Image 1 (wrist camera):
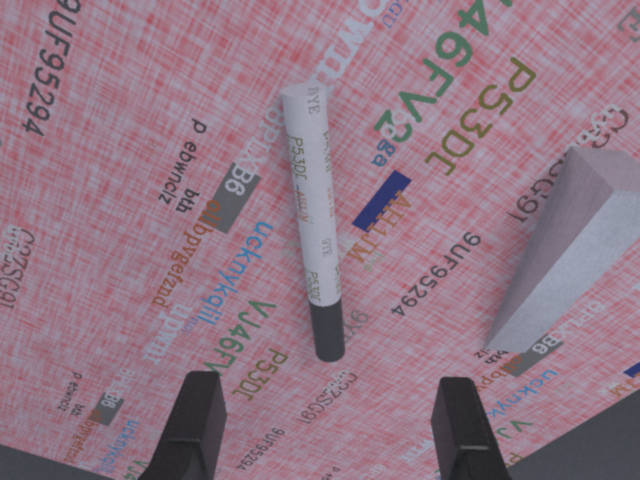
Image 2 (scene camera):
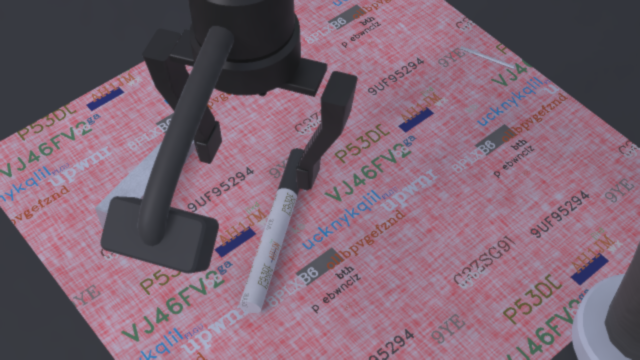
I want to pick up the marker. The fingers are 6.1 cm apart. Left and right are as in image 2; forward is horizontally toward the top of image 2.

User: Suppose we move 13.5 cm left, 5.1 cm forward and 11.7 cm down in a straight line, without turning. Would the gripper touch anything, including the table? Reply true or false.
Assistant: true
